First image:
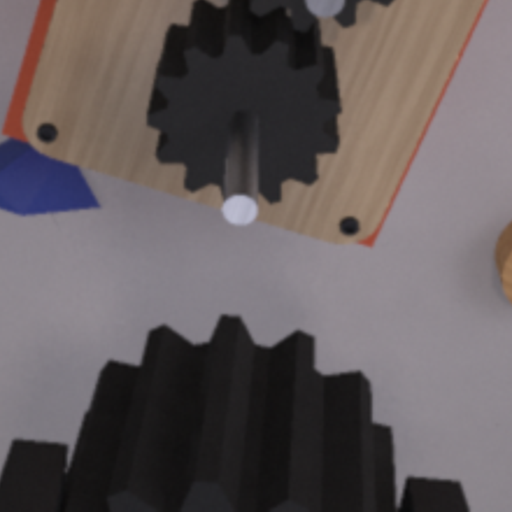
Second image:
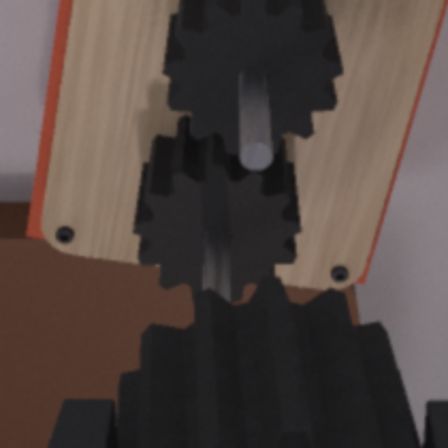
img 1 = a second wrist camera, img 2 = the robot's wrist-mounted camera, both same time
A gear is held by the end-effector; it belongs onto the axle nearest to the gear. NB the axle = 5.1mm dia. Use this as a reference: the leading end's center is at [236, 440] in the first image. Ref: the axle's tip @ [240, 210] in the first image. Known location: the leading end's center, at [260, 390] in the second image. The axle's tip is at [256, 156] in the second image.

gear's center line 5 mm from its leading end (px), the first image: [232, 479]
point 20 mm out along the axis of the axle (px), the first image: [235, 303]
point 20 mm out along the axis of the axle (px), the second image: [259, 240]
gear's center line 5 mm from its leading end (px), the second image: [264, 426]
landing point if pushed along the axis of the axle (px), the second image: [252, 167]
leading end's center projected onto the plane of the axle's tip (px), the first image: [246, 198]
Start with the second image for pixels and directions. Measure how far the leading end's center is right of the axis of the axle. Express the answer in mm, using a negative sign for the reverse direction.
-0.7
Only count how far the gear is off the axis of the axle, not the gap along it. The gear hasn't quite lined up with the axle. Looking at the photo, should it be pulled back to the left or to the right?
It should be pulled back to the right.
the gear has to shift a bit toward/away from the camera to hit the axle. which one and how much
toward, 2.0 mm
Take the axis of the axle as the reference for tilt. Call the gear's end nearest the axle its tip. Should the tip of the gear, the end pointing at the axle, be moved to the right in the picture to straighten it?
Yes
